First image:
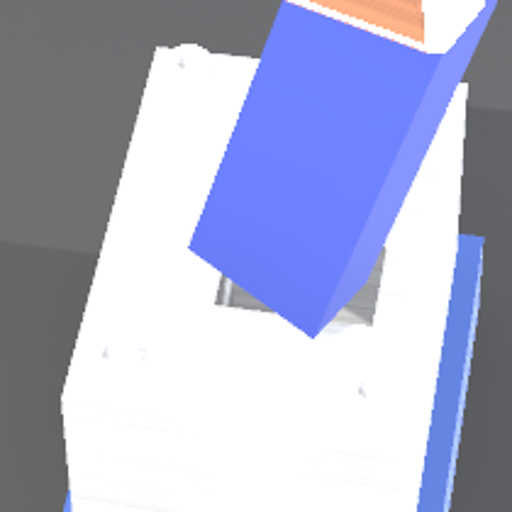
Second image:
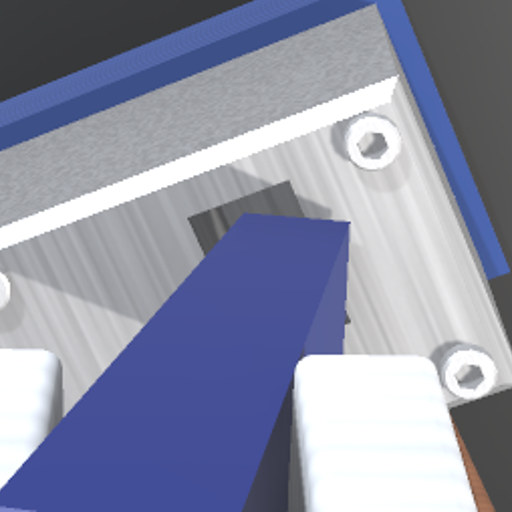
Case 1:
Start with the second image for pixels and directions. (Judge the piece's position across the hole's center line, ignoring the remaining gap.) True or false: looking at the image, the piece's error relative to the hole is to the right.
True

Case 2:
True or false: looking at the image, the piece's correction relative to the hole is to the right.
False

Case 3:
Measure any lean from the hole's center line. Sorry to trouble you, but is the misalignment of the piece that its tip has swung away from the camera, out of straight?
Yes

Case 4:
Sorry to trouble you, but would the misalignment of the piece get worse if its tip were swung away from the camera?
Yes

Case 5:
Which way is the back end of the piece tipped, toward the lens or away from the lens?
Toward the lens

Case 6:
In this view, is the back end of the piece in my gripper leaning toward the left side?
Yes

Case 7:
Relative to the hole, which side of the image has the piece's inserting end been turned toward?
Right

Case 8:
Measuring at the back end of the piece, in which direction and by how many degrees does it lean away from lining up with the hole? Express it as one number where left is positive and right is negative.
+6.8°

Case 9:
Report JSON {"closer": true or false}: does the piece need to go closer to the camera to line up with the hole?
{"closer": true}

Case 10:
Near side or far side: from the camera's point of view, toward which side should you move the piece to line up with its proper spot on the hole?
Near side

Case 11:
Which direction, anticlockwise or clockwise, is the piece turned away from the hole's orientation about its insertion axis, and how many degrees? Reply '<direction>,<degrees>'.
clockwise,24.5

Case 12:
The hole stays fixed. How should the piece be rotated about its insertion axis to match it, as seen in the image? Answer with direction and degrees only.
counterclockwise 24.5 degrees
